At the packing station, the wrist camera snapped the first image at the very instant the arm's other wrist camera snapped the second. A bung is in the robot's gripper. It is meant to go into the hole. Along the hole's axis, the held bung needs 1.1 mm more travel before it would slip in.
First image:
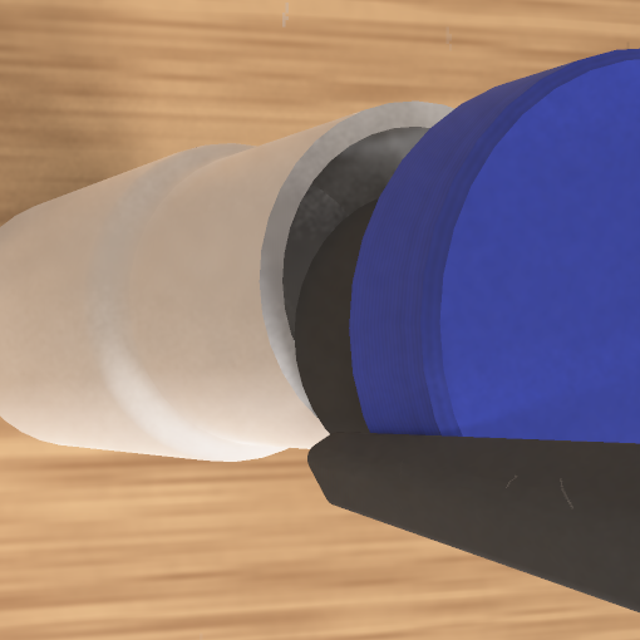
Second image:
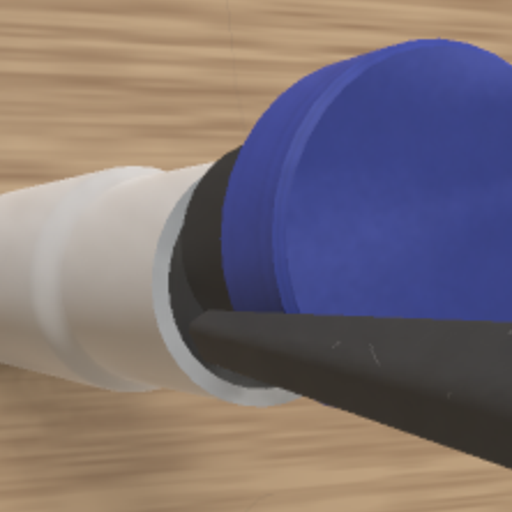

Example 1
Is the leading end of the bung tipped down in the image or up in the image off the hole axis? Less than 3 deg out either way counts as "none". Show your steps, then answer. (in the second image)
Leading end at (272, 242)
30 mm back along its center line: (432, 233)
If it were straight, that would be at (431, 234)
The difference has a component of 0.7 px up in the image
At about 9.15 px/mm, that's 0.7 / 9.15 = 0.1 mm
Its rear end leans asin(0.1 / 30) = 0° that way
=> none

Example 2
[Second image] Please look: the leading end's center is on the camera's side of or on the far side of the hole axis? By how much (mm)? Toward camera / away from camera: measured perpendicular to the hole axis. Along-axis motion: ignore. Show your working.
The second image: leading end at (272, 242), hole at (265, 281)
The first image: leading end at (421, 333), hole at (418, 280)
Let g be the gap along the axis, d the offset away from the second image's camera, and s the offset downward in the second image
s ≈ -5.3 mm
In the second image it looks 0.7 mm out along the axis: 0.55 g + 0.83 d + 0.03 s = 0.7
In the first image it looks -0.1 mm out along the axis: 0.56 g - 0.82 d + 0.09 s = -0.1
Solving: g = 1.1 mm, d = 0.3 mm
=> Far side, 0.3 mm
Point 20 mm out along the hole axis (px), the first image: (554, 263)
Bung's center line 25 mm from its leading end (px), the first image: (599, 323)
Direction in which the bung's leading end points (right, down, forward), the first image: [-0.29, -0.06, 0.96]
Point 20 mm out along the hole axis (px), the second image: (361, 282)
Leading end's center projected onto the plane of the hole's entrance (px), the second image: (267, 243)
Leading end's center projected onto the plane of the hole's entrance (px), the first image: (415, 334)

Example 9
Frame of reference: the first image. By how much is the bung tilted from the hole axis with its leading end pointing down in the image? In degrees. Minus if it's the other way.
0
